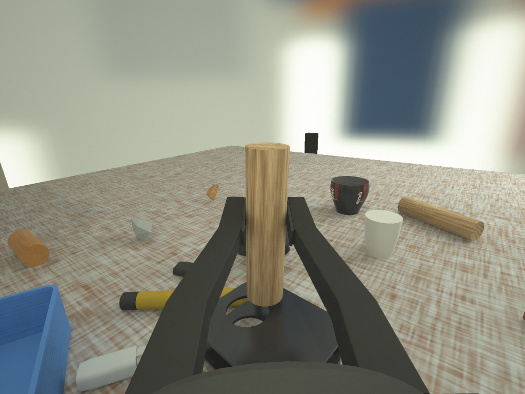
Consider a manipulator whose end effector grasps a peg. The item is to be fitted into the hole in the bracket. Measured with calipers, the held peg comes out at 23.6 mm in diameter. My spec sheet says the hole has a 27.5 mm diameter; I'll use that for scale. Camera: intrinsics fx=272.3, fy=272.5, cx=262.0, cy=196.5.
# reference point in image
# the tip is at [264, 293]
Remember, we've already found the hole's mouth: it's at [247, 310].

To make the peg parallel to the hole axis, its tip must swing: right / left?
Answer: Right

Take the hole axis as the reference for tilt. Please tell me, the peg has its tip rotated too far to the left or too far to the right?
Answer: Too far to the left.

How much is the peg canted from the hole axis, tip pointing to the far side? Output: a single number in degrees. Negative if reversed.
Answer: 1.3

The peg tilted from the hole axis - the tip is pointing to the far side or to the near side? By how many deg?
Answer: 1.3° to the far side

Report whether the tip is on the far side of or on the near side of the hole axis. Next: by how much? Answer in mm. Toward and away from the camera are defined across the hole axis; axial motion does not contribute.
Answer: 8.2 mm to the far side

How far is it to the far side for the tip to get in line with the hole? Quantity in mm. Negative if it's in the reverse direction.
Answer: -8.2

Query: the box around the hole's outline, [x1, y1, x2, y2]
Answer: [225, 295, 269, 327]

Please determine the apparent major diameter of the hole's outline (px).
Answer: 44

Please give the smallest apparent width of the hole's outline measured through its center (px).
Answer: 31

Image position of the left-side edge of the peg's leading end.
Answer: [246, 293]

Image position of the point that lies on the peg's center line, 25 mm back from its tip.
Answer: [265, 260]

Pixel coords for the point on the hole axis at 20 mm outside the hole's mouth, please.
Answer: [246, 283]

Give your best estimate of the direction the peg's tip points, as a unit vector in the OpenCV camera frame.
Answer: [-0.01, 0.94, 0.35]

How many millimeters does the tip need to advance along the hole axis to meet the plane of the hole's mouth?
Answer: 5.3 mm

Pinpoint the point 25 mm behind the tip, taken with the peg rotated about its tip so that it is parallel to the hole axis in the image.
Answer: [263, 260]

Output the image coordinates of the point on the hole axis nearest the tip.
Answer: [247, 303]

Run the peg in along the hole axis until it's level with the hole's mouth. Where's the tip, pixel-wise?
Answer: [264, 300]
